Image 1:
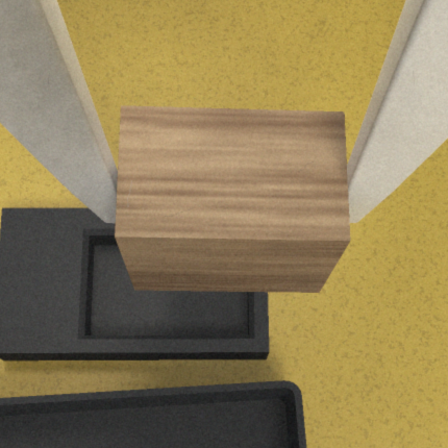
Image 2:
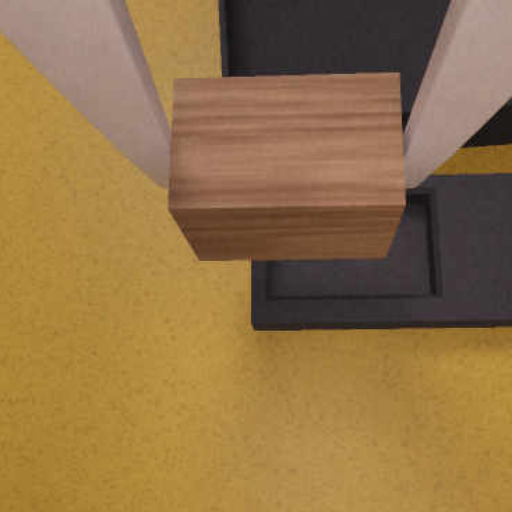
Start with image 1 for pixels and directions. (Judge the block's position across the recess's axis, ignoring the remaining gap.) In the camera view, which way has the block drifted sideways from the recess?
To the right
